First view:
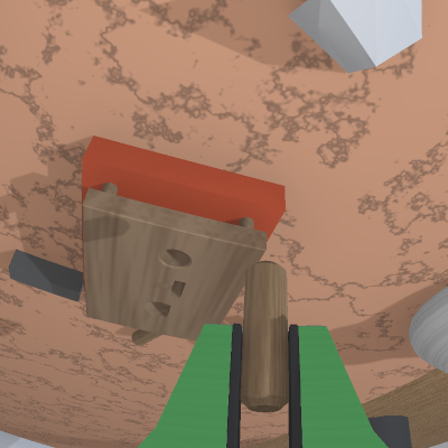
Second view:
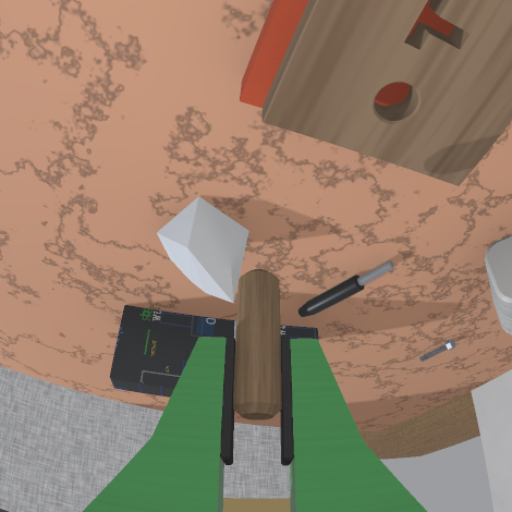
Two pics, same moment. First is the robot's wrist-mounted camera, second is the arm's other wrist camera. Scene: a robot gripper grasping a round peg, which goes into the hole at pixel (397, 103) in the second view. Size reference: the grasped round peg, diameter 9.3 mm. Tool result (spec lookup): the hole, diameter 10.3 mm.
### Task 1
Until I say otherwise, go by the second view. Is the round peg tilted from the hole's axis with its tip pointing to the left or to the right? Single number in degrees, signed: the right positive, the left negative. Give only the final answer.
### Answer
0
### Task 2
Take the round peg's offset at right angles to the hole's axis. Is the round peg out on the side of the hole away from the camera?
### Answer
Yes
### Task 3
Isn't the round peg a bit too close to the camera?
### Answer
No
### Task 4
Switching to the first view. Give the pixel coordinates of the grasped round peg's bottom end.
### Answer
(266, 267)
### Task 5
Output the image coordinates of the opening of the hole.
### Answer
(174, 259)
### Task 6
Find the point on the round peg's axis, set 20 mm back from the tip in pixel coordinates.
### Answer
(265, 349)
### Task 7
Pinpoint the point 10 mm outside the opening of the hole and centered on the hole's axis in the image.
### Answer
(170, 285)
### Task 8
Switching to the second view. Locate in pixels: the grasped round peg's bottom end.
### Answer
(259, 276)
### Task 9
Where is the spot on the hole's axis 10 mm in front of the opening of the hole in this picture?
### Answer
(409, 129)
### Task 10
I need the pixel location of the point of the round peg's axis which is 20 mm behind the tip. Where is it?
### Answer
(257, 357)
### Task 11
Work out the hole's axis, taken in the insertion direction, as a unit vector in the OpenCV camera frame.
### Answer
[-0.01, -0.68, 0.73]
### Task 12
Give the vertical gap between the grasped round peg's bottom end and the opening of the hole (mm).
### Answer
23.2
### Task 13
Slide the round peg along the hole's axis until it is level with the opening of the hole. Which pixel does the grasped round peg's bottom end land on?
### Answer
(260, 203)
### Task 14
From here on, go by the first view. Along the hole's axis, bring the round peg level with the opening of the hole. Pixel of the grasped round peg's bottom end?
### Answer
(267, 193)
